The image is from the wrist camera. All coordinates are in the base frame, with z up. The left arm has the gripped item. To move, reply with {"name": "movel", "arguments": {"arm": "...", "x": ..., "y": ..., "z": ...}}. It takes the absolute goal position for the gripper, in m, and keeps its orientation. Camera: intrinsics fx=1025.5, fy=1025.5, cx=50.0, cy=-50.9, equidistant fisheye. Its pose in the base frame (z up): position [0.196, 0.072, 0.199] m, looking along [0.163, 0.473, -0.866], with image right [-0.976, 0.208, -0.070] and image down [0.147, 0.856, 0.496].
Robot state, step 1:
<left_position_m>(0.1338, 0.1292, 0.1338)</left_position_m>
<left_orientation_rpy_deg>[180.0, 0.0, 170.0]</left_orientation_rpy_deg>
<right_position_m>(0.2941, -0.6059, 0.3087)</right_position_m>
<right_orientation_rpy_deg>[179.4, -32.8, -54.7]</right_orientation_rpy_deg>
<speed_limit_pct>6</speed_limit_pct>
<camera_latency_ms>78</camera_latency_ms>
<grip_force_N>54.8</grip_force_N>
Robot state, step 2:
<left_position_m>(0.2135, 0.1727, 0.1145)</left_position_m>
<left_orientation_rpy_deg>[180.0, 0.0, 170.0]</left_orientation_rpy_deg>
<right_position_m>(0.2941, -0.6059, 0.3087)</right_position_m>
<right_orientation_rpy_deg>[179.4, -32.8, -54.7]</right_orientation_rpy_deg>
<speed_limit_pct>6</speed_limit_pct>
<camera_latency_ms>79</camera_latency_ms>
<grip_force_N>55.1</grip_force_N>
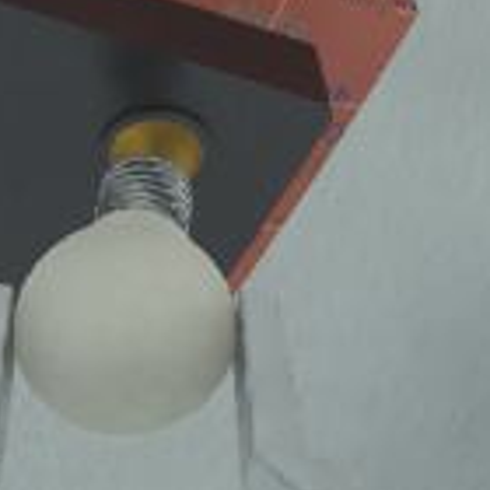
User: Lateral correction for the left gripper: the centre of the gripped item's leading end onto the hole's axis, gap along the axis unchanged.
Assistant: {"name": "movel", "arguments": {"arm": "left", "x": 0.2125, "y": 0.1767, "z": 0.1145}}
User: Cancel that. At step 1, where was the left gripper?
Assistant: (0.1338, 0.1292, 0.1338)
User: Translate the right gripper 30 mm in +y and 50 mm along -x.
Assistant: {"name": "movel", "arguments": {"arm": "right", "x": 0.2441, "y": -0.5759, "z": 0.3087}}
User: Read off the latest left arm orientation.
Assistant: [180.0, 0.0, 170.0]
